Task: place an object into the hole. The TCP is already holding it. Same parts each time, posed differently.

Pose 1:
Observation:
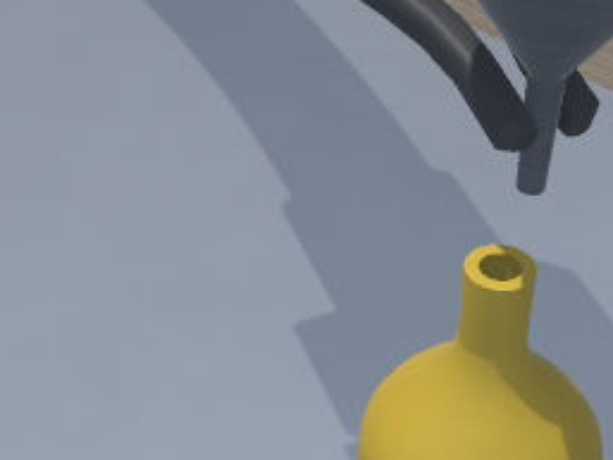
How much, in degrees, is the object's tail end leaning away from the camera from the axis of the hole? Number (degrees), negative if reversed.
-1
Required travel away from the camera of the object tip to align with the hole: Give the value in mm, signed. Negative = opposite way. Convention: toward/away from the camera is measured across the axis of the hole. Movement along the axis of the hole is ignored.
-1.7
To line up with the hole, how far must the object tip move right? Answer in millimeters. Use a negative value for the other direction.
-3.9
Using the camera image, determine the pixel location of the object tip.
(530, 186)
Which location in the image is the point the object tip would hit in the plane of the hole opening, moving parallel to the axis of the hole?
(520, 264)
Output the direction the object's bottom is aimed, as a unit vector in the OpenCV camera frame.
[-0.04, 0.77, 0.63]
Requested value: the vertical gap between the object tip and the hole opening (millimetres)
18.8

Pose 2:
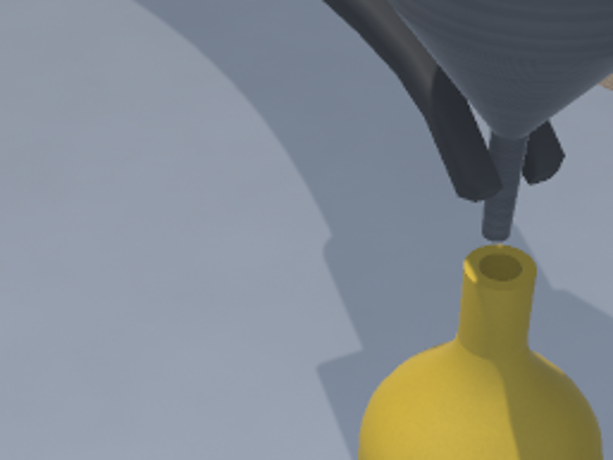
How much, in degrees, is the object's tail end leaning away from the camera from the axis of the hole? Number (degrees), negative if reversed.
-3
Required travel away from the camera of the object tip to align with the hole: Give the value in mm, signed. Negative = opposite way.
+1.1
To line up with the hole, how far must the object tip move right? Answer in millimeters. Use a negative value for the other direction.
+1.6
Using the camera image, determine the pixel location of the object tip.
(495, 232)
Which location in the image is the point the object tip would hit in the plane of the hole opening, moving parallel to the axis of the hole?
(491, 269)
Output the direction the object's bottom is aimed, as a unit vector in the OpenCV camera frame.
[-0.05, 0.74, 0.67]
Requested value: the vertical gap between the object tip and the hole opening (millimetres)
9.2

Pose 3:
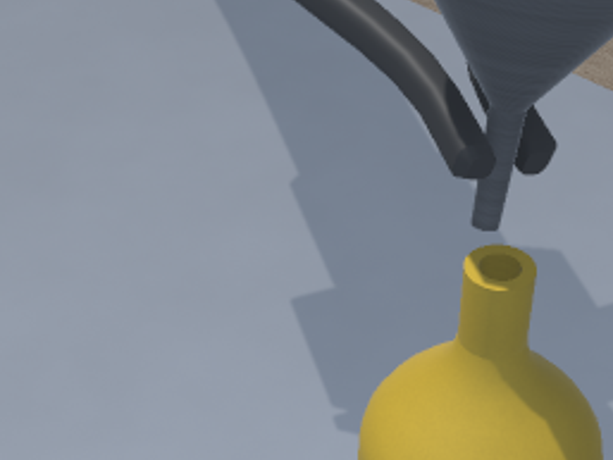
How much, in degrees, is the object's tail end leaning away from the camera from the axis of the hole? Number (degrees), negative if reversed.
+10
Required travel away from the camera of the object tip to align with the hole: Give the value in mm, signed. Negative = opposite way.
-0.2
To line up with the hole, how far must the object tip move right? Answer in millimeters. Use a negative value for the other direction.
+3.8
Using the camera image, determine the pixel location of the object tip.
(485, 224)
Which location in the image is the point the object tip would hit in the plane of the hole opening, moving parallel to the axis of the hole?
(481, 264)
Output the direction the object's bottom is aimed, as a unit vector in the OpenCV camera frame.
[-0.13, 0.86, 0.49]
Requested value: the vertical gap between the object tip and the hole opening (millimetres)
9.9

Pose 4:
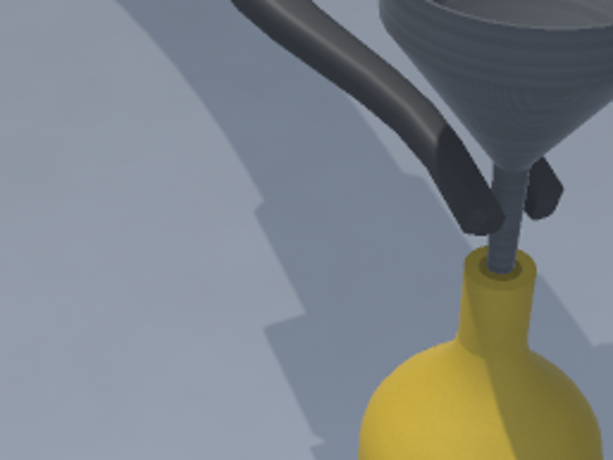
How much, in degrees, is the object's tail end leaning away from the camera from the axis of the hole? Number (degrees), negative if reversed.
0
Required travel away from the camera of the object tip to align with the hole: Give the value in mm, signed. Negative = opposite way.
0.0
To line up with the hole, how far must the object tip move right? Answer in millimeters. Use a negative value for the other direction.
0.0
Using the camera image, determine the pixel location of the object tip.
(500, 265)
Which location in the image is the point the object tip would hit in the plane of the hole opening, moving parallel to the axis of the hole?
(500, 267)
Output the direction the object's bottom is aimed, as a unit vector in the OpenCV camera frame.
[-0.03, 0.78, 0.63]
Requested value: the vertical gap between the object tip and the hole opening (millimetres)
0.4

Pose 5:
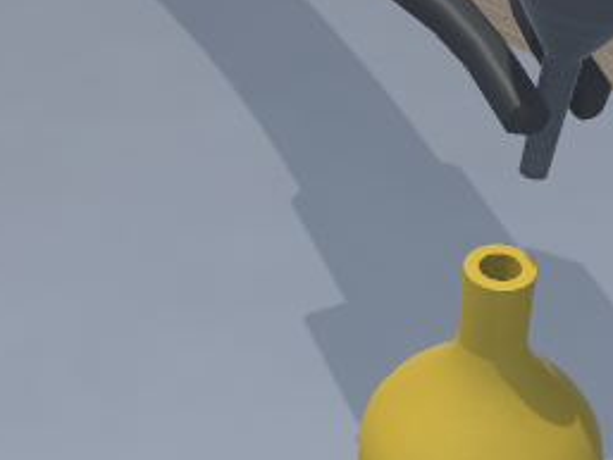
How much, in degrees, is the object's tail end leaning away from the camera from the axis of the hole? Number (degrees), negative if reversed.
+3
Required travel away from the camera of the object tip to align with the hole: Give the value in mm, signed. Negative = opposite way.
-4.5
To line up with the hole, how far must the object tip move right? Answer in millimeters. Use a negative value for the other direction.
-4.1
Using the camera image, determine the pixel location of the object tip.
(533, 172)
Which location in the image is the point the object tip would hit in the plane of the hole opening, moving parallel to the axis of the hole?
(522, 255)
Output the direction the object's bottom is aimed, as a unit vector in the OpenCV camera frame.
[-0.15, 0.80, 0.59]
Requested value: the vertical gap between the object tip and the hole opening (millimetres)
20.2
